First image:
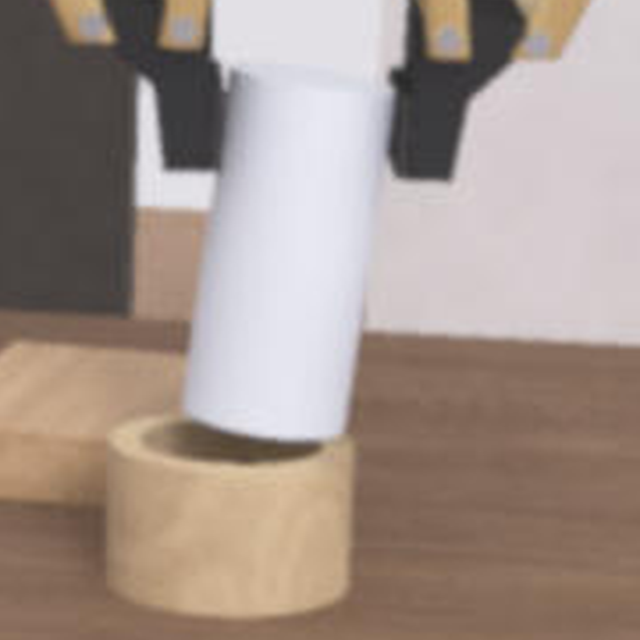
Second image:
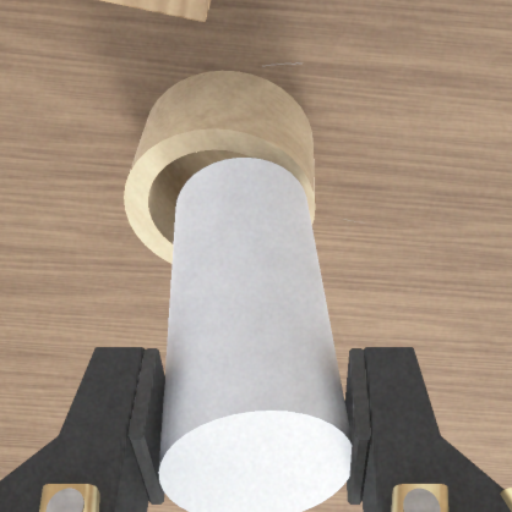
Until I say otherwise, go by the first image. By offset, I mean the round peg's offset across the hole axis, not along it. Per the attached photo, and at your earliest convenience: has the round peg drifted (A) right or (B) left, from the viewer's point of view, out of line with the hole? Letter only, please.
A

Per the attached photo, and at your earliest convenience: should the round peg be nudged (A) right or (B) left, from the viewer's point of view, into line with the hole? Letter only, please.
B

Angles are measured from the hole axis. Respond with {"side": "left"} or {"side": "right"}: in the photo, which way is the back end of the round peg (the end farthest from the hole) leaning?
{"side": "right"}

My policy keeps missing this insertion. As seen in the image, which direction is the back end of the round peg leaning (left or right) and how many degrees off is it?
Right, 6 degrees

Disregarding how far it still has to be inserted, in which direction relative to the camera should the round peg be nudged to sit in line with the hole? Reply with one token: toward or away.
toward

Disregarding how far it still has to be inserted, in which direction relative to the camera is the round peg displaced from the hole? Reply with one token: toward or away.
away
